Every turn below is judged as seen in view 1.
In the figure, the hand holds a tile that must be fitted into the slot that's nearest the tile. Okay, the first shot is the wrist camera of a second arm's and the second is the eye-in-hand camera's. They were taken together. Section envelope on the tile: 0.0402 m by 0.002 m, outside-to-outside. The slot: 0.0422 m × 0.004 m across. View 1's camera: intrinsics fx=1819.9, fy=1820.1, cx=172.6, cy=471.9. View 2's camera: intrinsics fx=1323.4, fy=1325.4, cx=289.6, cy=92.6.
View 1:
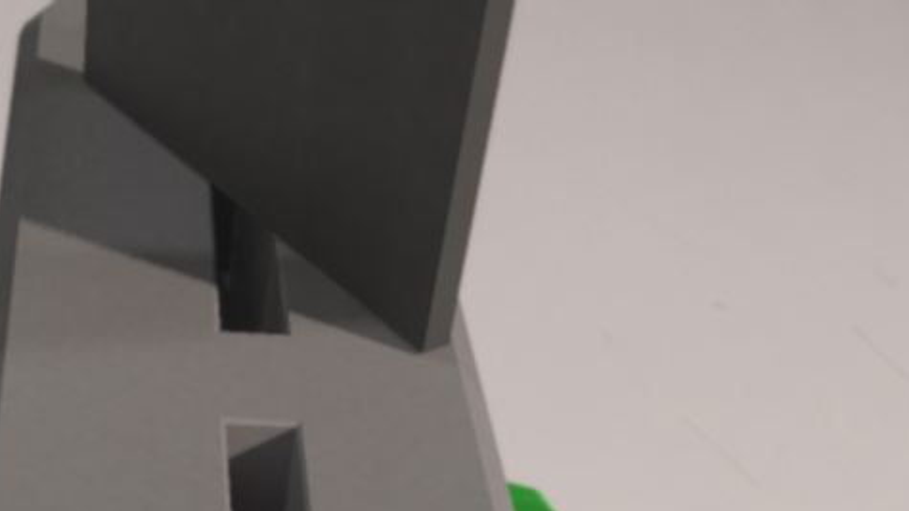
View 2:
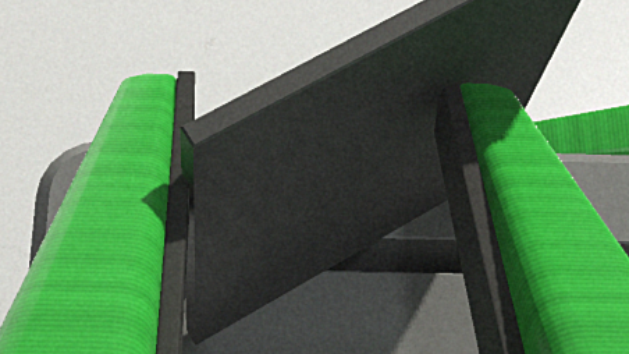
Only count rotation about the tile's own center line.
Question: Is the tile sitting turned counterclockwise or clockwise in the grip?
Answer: counterclockwise

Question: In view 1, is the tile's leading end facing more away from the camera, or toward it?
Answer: away
